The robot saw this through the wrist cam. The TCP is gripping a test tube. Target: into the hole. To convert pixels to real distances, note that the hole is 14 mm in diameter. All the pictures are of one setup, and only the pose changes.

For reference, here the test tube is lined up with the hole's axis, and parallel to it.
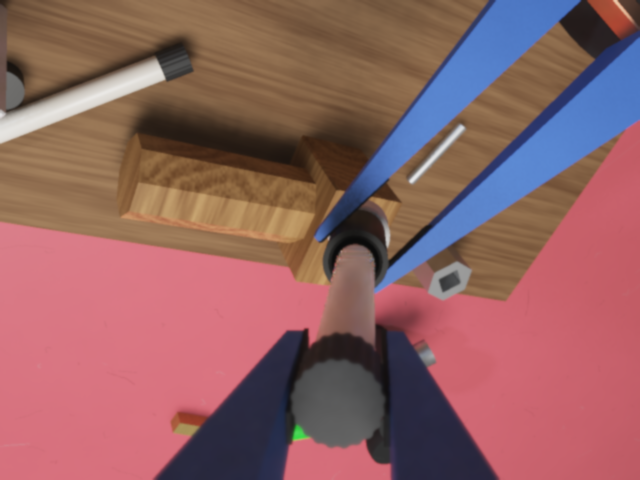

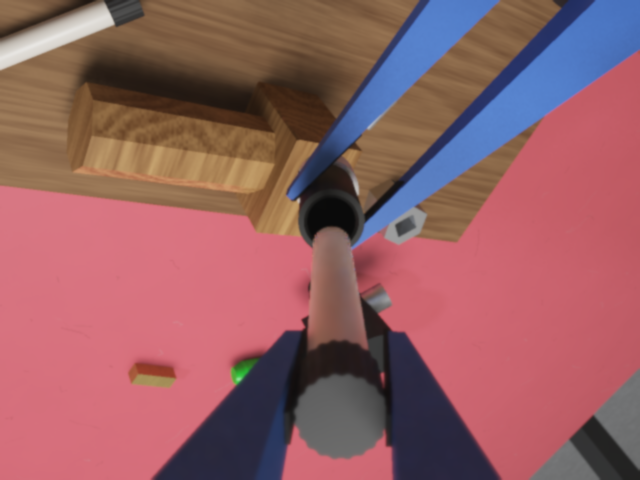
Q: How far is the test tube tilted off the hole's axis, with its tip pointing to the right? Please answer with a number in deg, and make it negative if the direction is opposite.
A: 1
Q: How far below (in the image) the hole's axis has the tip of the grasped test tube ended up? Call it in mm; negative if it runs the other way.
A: 7
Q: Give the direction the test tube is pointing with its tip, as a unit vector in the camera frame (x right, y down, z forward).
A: [0.00, -0.24, 0.97]

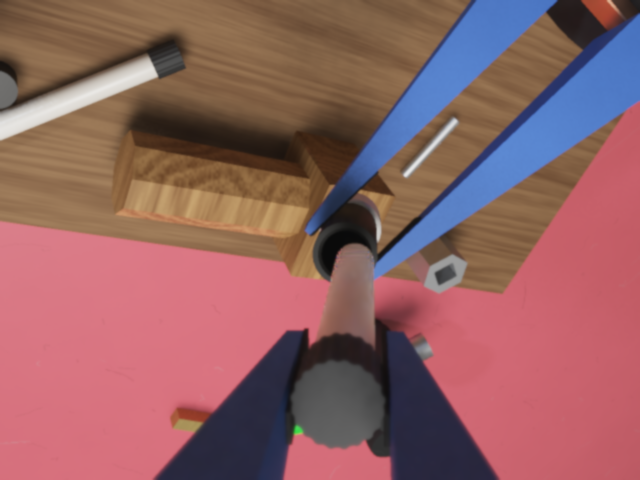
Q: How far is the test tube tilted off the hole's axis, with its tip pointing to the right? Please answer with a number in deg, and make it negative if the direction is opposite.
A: 0
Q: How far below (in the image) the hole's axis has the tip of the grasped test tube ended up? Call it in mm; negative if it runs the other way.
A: 1
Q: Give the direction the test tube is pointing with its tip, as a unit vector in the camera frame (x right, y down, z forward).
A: [0.07, -0.17, 0.98]

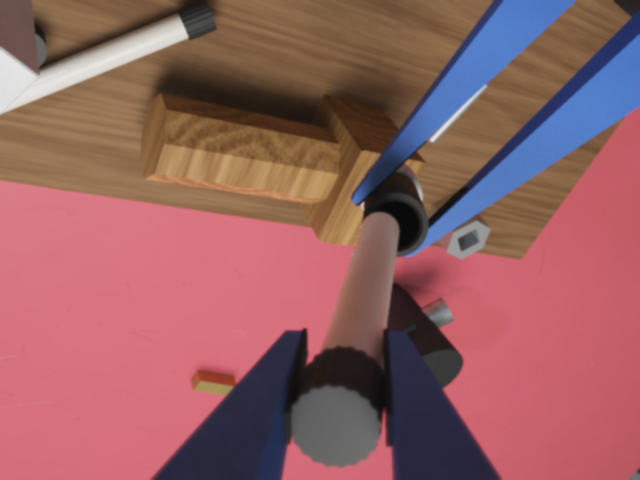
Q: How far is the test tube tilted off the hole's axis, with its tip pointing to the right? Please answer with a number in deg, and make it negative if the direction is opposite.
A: 4
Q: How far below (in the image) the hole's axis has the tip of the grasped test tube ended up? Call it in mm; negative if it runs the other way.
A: 1
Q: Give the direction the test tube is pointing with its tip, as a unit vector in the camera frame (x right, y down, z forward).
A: [0.15, -0.29, 0.94]
